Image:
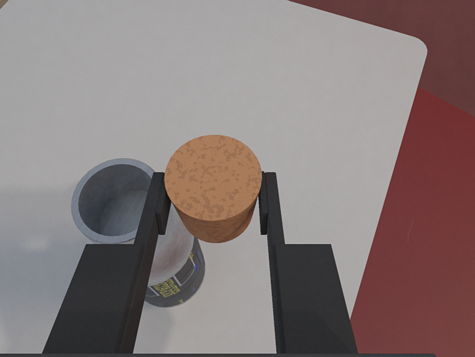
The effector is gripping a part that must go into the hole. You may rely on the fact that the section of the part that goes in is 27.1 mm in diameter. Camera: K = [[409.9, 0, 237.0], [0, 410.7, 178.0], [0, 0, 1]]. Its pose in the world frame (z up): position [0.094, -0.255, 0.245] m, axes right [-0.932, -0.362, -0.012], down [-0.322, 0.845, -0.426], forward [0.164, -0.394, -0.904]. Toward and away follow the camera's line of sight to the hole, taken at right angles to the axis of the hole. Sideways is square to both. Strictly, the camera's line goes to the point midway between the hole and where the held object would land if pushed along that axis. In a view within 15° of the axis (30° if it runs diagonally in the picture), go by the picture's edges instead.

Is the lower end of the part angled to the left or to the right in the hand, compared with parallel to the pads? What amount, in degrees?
0 degrees

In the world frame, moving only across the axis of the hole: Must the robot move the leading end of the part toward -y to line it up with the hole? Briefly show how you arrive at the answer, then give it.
Move to the right ≈ -29.8 mm, along [-0.67, -0.74, 0.00]
Move away from the viewer ≈ 19.4 mm, along [0.74, -0.67, 0.00]
y: -29.8 × -0.74 + 19.4 × -0.67 = 9.1 mm
Final answer: No

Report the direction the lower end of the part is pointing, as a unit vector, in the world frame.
[-0.01, 0.05, -1.00]

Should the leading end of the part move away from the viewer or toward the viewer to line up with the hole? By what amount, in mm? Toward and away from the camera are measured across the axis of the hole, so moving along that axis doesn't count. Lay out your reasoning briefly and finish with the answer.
Lower end at [216, 208], hole at [117, 198]
Gap along the axis ≈ 0.8 mm
Pushed straight in, it lands at [217, 209]
Its miss has a component of 50.6 px toward the viewer
Scale that way ≈ 2.61 px/mm
Offset = 50.6 / 2.61 = 19.4 mm
Final answer: 19.4 mm away

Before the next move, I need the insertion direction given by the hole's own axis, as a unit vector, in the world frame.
[0.00, 0.00, -1.00]

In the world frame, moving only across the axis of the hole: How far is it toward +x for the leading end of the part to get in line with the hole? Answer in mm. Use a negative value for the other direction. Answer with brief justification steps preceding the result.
Move to the right ≈ -29.8 mm, along [-0.67, -0.74, 0.00]
Move away from the viewer ≈ 19.4 mm, along [0.74, -0.67, 0.00]
x: -29.8 × -0.67 + 19.4 × 0.74 = 34.3 mm
Final answer: 34.3

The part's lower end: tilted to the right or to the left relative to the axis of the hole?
Left

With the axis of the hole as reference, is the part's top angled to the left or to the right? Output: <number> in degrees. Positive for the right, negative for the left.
2

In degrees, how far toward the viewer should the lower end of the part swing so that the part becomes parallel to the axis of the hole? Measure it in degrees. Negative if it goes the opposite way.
-2

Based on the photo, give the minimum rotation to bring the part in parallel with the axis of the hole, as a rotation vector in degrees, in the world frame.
[-3, 0, 0]
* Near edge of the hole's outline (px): [130, 232]
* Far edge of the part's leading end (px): [202, 179]
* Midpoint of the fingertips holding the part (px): [215, 182]
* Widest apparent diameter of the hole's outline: 81 px
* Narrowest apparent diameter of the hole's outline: 69 px
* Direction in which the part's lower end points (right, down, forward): [0.00, 0.47, 0.88]
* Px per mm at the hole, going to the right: 2.9
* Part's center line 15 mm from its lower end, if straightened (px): [214, 191]
